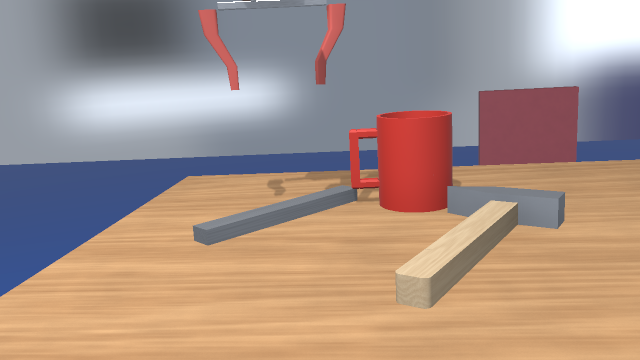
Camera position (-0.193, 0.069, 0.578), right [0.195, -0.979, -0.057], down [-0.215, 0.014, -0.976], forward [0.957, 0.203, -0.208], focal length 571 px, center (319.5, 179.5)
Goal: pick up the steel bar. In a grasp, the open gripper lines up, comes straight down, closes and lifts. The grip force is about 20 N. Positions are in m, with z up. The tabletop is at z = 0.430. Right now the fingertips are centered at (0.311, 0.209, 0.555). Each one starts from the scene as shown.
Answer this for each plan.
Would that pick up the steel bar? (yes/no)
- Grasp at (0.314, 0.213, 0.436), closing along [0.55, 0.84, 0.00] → yes
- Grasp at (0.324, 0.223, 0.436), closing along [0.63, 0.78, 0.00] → yes
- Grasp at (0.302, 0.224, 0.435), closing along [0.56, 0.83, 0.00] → yes
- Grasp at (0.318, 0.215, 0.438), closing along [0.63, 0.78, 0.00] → yes
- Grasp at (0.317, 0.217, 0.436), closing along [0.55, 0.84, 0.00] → yes
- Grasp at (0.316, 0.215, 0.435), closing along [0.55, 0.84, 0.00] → yes
